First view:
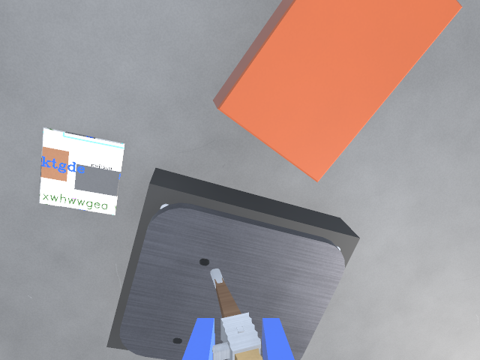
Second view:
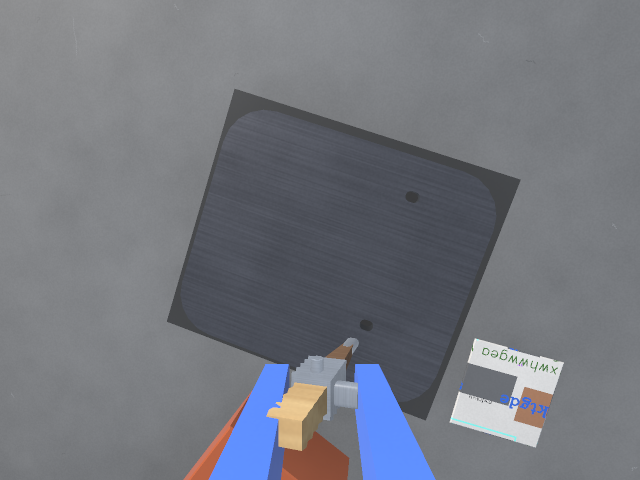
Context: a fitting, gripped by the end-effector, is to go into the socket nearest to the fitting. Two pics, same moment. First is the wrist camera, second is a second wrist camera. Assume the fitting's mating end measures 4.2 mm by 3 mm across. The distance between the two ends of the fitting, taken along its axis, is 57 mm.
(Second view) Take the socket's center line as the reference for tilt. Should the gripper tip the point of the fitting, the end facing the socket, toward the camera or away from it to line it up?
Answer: Toward the camera
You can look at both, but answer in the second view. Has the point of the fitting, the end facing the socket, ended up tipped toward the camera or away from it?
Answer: Away from it
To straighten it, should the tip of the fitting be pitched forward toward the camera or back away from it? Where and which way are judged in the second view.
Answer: The tip should be pitched forward toward the camera.
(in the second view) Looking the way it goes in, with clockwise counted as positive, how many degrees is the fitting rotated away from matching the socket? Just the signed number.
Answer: -18
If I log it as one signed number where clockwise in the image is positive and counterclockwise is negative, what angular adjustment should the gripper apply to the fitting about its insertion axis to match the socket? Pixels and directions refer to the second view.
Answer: 18°
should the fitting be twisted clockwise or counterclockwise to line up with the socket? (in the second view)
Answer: clockwise
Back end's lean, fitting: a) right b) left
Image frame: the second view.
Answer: b
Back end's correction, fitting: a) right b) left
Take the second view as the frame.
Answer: a
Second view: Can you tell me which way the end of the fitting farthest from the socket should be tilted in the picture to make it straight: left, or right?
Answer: Right
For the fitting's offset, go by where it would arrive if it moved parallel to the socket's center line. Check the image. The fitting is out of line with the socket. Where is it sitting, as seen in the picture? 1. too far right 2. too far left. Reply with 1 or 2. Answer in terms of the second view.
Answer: 2
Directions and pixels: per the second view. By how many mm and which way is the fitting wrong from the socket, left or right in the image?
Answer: 4.0 mm left
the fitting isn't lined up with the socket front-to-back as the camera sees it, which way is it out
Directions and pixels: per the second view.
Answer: back, away from the camera
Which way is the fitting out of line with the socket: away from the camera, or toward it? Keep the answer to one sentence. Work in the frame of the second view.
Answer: It is out of line away from the camera.
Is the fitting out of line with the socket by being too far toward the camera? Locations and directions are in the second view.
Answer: No
